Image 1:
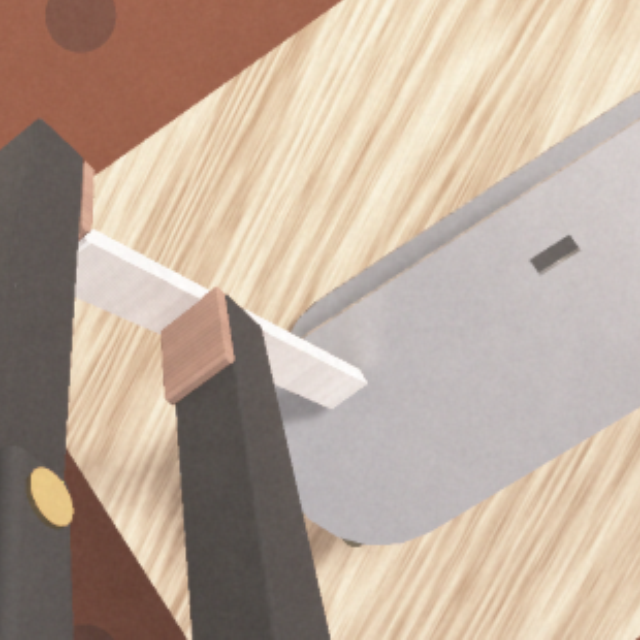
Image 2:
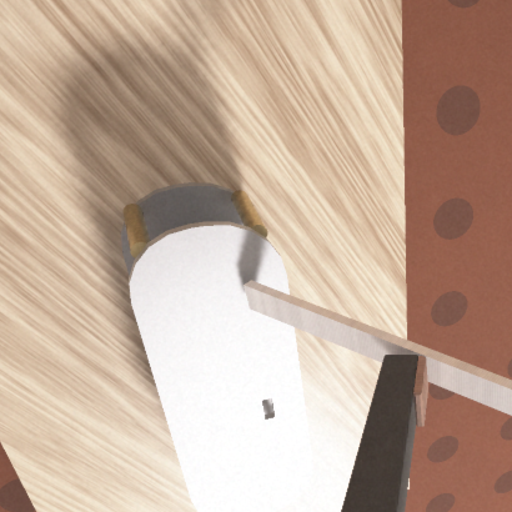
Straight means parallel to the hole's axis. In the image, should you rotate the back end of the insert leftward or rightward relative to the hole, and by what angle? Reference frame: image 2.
Leftward, 33°

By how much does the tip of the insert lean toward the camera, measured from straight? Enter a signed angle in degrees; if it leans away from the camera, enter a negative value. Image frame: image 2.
6°

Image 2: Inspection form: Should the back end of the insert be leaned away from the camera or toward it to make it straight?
The back end should be leaned 6° toward the camera.

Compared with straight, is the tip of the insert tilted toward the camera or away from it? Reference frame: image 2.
The tip is tilted 6° toward the camera.

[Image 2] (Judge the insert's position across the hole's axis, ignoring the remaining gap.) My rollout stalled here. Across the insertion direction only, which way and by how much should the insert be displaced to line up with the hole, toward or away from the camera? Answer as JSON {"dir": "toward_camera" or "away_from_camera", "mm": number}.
{"dir": "away_from_camera", "mm": 42.8}

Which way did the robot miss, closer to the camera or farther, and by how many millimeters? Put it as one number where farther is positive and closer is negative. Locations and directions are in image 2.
-42.8 mm

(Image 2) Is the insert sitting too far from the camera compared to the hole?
No
